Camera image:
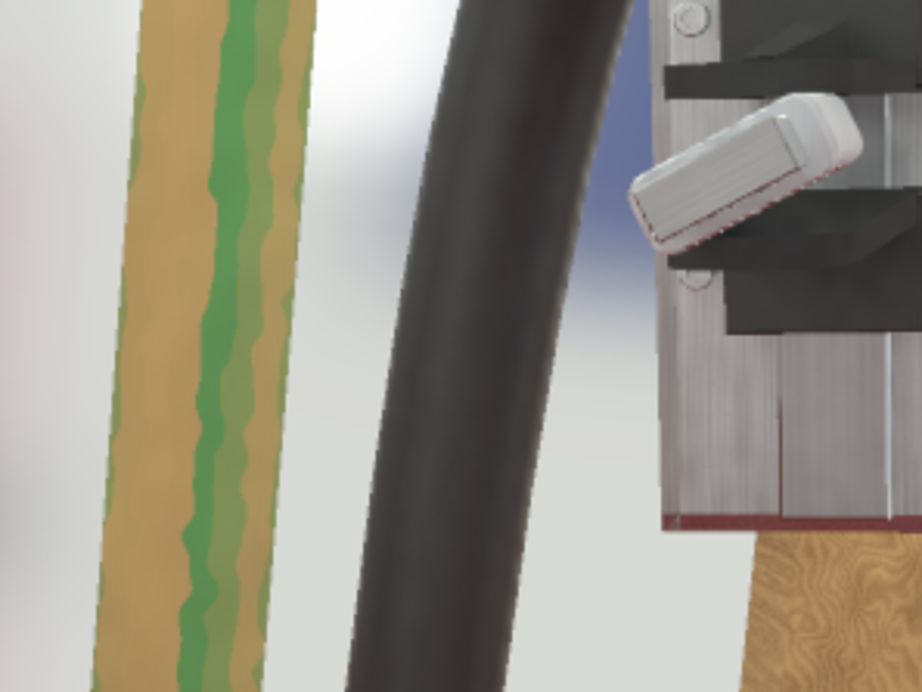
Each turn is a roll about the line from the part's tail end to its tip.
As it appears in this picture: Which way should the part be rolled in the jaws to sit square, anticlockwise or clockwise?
clockwise

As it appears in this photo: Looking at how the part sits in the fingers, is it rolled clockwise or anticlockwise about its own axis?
anticlockwise

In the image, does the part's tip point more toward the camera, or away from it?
toward

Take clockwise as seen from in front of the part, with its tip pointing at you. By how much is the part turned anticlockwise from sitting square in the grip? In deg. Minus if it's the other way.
26
